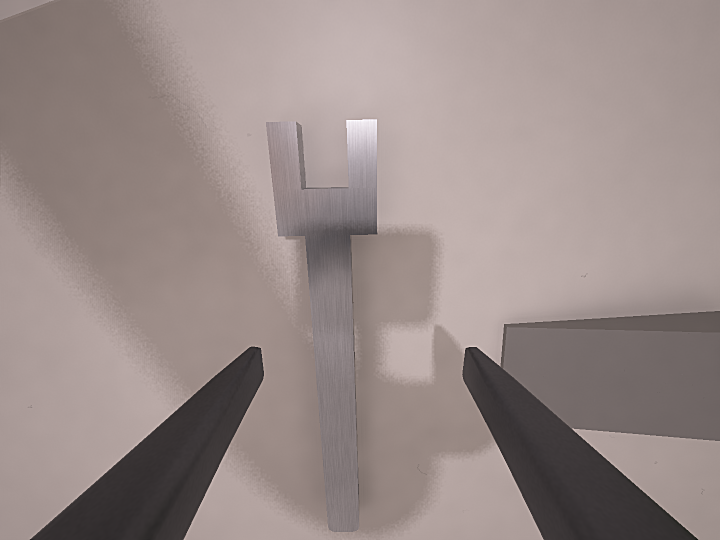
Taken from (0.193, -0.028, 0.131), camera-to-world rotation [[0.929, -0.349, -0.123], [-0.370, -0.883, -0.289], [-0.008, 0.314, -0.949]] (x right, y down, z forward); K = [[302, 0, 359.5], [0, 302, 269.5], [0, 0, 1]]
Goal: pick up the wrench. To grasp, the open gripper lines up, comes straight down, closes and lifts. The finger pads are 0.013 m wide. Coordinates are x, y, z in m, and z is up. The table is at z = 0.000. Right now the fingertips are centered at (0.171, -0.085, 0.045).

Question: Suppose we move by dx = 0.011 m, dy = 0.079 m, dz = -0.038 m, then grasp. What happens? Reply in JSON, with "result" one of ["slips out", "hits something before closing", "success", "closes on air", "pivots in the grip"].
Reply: {"result": "pivots in the grip"}

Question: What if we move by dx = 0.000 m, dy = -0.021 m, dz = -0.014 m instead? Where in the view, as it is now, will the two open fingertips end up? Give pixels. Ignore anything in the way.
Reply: (298, 383) and (467, 384)

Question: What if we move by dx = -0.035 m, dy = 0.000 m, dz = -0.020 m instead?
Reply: (201, 359) and (364, 359)

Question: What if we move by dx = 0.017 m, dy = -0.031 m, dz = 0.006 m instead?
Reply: (344, 428) and (544, 429)
